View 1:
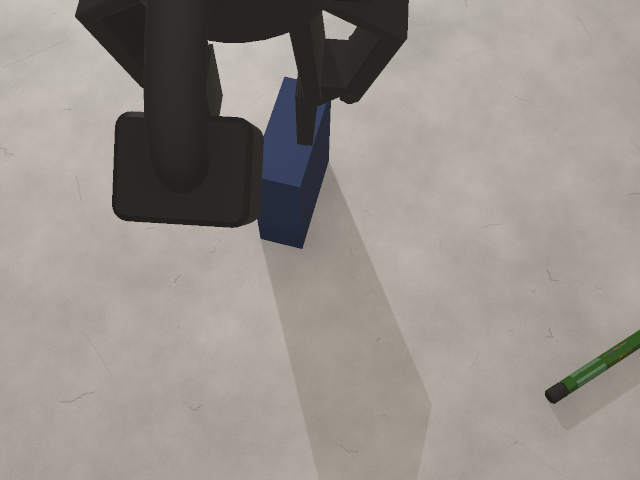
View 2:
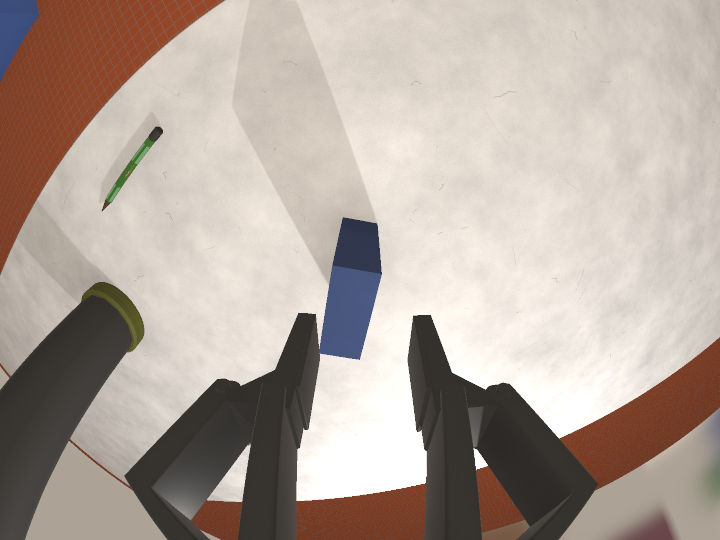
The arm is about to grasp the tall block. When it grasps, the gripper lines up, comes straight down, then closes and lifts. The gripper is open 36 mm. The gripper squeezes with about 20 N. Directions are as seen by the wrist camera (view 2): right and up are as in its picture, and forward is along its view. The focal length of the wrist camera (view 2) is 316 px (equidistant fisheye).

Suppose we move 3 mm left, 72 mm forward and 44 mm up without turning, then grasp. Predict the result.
It's held firmly, and lifts cleanly.

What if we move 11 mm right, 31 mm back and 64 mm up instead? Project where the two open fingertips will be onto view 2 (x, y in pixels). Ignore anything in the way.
[343, 147] and [459, 152]

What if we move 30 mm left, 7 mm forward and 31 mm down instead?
[257, 398] and [336, 404]

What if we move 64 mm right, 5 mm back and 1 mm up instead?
[479, 335] and [554, 331]

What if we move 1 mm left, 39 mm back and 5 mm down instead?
[295, 384] and [425, 386]
